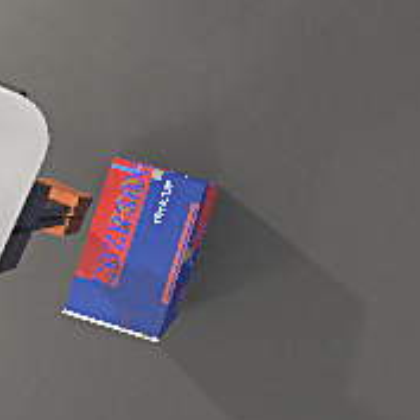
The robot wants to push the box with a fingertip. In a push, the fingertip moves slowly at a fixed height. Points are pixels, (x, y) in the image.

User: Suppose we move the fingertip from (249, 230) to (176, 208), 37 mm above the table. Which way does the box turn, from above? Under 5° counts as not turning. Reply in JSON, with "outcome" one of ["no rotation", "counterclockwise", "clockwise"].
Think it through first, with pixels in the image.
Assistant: In the image, it goes mostly left.
The center of mass is at (149, 241).
The push's line passes above the center of mass.
Pushing left, above the center of mass, turns it counterclockwise.
Answer: {"outcome": "counterclockwise"}
